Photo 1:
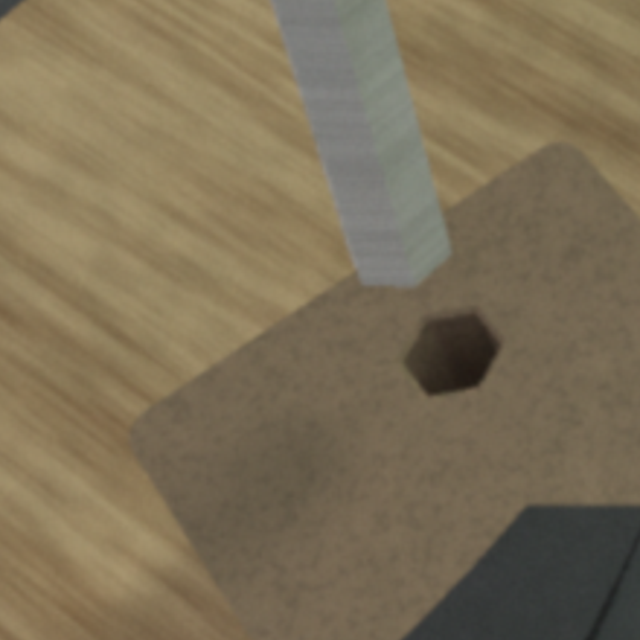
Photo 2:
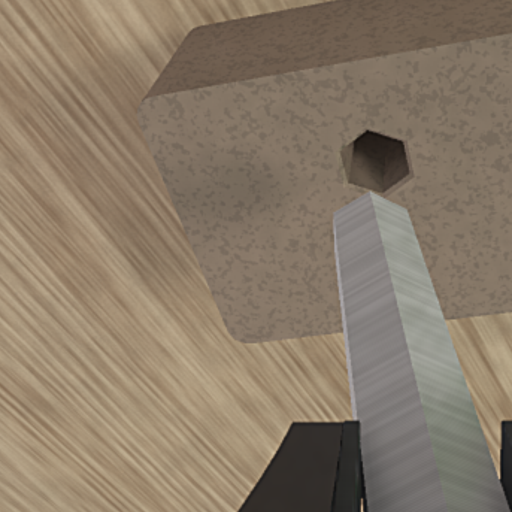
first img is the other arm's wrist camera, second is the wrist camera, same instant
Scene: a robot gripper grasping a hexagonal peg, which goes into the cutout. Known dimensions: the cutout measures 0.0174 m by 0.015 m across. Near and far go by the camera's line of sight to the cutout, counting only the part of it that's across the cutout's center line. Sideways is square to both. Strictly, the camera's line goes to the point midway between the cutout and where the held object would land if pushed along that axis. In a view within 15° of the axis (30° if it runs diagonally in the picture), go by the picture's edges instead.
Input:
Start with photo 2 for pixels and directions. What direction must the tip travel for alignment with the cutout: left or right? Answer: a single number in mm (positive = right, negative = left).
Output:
-0.5
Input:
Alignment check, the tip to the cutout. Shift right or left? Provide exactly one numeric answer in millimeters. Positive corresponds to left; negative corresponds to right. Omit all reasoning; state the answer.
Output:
0.5
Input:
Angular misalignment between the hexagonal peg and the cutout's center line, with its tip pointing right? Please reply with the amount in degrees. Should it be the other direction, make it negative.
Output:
-7
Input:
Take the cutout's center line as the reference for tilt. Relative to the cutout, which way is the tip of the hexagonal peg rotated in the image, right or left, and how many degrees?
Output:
Left, 7 degrees
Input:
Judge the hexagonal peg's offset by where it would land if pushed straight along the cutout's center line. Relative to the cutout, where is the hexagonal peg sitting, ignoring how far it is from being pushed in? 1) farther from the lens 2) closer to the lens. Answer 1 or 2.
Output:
2
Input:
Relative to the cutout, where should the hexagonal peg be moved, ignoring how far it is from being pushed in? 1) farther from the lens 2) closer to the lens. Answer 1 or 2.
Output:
1
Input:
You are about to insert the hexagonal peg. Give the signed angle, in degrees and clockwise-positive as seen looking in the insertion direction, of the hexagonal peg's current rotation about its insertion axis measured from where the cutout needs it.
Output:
+11°
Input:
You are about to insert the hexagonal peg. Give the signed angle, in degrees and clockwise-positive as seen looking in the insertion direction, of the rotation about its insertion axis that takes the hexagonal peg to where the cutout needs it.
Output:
-11°
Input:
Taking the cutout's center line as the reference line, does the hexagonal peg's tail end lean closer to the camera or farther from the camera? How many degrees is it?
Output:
11° closer
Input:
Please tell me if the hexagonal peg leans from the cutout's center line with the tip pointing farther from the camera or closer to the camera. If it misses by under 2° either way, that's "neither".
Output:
farther
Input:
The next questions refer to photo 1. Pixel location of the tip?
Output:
(400, 252)
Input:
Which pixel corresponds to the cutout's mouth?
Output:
(450, 351)
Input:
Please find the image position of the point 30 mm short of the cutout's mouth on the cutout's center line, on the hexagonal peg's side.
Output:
(401, 266)
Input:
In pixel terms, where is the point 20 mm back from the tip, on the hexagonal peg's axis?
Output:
(374, 163)
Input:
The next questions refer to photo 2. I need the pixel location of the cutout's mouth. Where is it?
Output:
(374, 164)
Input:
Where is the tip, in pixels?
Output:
(370, 230)
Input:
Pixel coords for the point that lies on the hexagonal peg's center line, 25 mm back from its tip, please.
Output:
(383, 291)
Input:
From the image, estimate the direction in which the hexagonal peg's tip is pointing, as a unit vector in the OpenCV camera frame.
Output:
[-0.10, -0.43, 0.90]
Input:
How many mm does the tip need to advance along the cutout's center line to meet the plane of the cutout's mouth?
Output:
30.2 mm
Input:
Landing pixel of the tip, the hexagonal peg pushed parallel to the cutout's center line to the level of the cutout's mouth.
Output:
(377, 155)
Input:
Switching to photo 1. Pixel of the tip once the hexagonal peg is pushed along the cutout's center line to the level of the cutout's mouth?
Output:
(449, 338)
